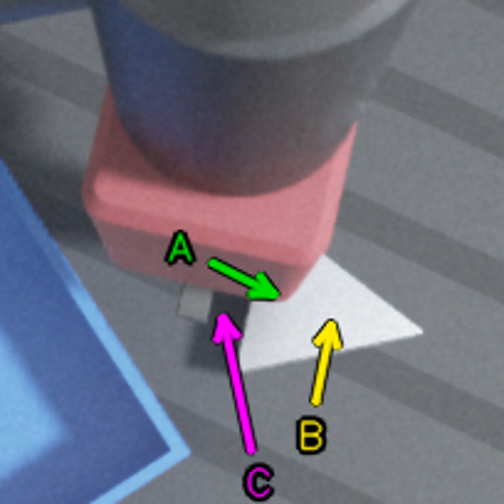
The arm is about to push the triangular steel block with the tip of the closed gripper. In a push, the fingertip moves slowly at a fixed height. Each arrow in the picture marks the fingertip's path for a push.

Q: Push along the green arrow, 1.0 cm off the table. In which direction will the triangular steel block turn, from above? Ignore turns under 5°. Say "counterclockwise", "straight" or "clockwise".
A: straight
